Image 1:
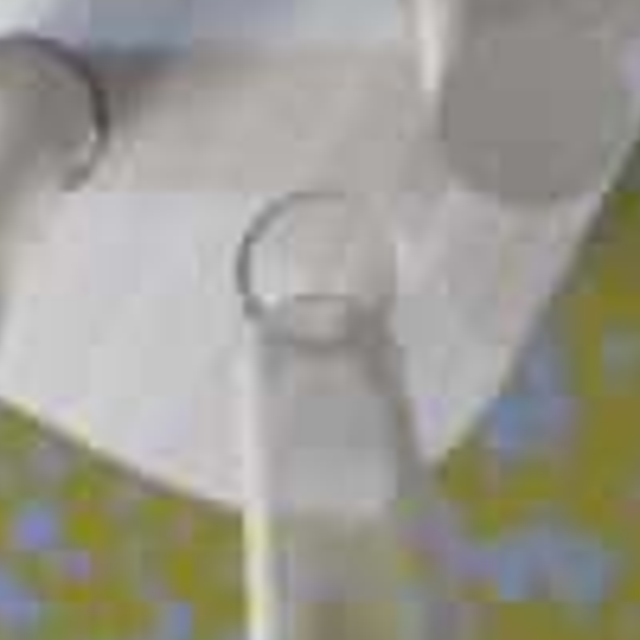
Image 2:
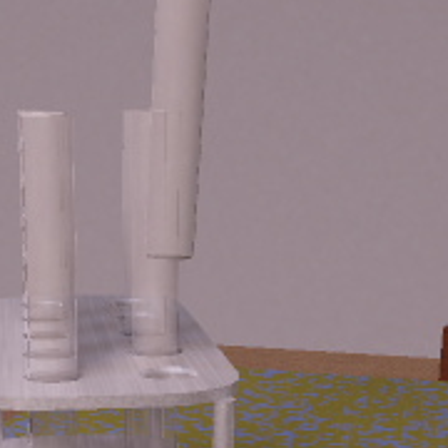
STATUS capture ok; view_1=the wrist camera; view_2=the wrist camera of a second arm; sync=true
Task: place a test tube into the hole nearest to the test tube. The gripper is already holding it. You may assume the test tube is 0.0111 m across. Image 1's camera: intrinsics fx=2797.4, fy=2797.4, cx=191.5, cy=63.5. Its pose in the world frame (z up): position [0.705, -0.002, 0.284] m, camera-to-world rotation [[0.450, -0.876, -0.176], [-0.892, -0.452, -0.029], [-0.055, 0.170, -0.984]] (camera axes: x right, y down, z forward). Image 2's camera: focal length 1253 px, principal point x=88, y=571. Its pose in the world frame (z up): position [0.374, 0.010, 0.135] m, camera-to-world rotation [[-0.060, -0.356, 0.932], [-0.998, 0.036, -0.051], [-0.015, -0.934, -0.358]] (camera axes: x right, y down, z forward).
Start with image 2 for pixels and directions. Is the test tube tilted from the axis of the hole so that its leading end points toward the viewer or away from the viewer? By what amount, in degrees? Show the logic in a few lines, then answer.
If it were straight, the test tube would be seen about 83° from end-on
It's seen about 84° from end-on
Its back end leans 84 - 83 = 1° away from the viewer, so its leading end points toward the viewer
Final answer: 1° toward
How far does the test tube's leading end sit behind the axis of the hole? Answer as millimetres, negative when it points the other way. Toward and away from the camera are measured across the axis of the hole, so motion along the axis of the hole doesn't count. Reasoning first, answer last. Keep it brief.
Image 2: leading end at x=168, y=257, hole at x=168, y=373
Image 1: leading end at x=319, y=367, hole at x=324, y=274
Let g be the gap along the axis, d the offset away from image 2's camera, and s the offset to the right in image 2
s ≈ -0.1 mm
In image 2 it looks 25.5 mm out along the axis: 0.98 g + 0.21 d = 25.5
In image 1 it looks 6.3 mm out along the axis: 0.24 g - 0.82 d + 0.52 s = 6.3
Solving: g = 26.0 mm, d = -0.1 mm
Final answer: -0.1
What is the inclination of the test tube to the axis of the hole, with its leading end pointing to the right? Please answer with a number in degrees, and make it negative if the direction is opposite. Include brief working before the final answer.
Leading end at x=168, y=257
50 mm back along its center line: x=182, y=10
If it were straight, that would be at x=170, y=10
The difference has a component of 12.6 px to the right
At about 4.82 px/mm, that's 12.6 / 4.82 = 2.6 mm
Its back end leans asin(2.6 / 50) = 3° that way, so its leading end points to the left
Final answer: -3
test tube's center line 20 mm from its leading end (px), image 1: x=333, y=464
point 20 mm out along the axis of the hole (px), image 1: x=322, y=344
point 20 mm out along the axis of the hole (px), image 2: x=168, y=284
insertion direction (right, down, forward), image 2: [0.02, 0.93, 0.36]
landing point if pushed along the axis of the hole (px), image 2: x=167, y=373
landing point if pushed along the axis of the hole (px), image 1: x=323, y=274
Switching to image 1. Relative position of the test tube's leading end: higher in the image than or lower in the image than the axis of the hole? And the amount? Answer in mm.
0.0 mm
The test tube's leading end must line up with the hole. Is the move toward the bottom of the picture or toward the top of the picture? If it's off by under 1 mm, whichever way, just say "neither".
neither
